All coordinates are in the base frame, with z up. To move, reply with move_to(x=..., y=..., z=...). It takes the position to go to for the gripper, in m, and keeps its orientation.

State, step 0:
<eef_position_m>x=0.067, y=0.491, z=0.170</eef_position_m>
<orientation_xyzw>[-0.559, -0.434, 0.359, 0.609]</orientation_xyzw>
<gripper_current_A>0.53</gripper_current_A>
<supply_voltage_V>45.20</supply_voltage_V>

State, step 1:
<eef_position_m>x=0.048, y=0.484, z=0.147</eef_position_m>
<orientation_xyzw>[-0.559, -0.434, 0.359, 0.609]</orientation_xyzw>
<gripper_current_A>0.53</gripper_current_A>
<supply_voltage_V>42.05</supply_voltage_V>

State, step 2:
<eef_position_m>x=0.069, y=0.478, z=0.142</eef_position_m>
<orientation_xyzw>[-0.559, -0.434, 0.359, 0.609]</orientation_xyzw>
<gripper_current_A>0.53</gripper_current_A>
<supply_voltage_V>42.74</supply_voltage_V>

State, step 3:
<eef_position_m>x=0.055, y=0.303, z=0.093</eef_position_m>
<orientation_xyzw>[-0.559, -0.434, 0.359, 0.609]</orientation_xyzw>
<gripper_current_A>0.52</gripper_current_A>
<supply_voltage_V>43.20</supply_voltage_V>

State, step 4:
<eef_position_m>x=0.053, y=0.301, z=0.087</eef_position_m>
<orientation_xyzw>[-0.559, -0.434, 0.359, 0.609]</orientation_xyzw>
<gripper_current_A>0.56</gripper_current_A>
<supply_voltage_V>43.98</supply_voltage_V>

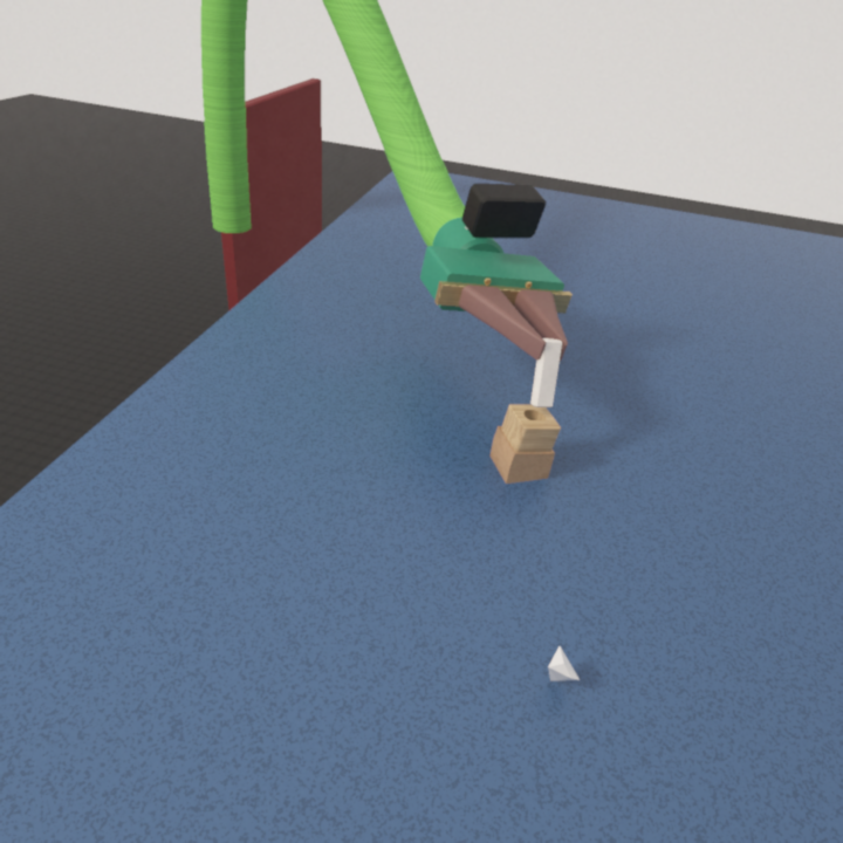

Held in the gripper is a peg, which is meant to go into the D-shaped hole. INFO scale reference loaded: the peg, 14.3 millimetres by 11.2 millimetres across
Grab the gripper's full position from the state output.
x=0.053, y=0.301, z=0.087

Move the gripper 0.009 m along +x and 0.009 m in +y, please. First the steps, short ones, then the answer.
Now at x=0.053, y=0.301, z=0.087
Move by x=0.009, y=0.009, z=0.000
x: 0.053 + 0.009 = 0.062
y: 0.301 + 0.009 = 0.310
z: 0.087 + 0.000 = 0.087
Answer: move_to(x=0.062, y=0.310, z=0.087)

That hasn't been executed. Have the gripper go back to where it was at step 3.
move_to(x=0.055, y=0.303, z=0.093)
